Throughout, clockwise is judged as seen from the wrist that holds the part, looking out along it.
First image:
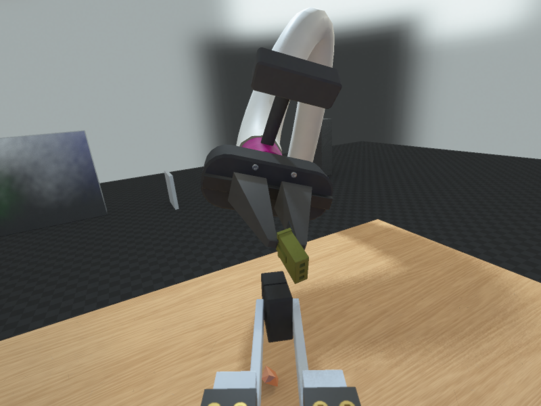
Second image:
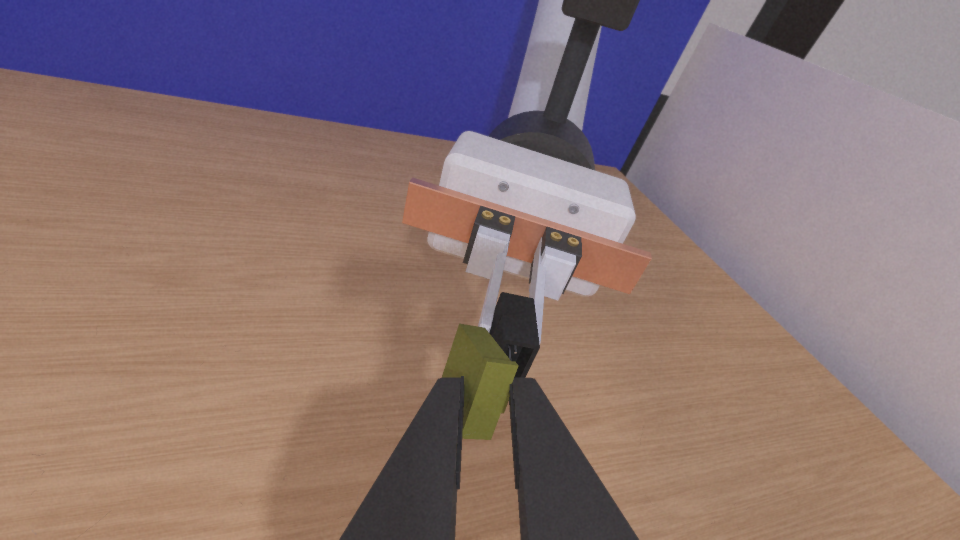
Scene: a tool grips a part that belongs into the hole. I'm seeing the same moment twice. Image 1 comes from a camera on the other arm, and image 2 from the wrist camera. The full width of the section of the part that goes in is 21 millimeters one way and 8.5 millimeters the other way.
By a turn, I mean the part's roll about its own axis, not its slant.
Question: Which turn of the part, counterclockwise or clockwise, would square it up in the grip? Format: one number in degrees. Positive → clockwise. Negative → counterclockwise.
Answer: -19
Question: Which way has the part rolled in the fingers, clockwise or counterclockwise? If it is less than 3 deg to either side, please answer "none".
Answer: Clockwise
